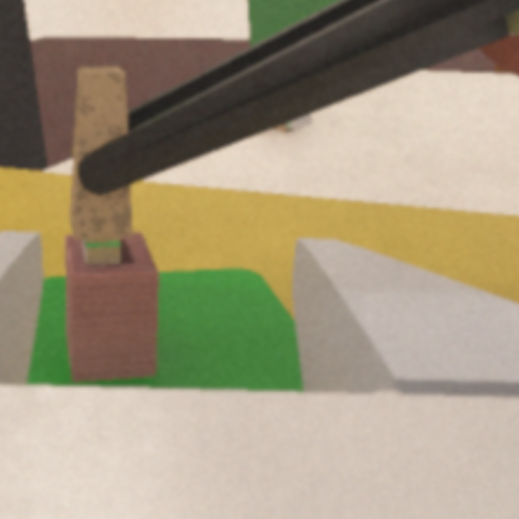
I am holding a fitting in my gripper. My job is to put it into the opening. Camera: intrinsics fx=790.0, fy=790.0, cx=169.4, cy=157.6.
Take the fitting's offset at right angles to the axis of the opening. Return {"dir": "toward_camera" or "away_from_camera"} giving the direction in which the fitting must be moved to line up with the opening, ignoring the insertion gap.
{"dir": "away_from_camera"}
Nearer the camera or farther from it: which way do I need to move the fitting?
Farther from it.
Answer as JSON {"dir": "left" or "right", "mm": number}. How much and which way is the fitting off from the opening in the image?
{"dir": "left", "mm": 2.5}
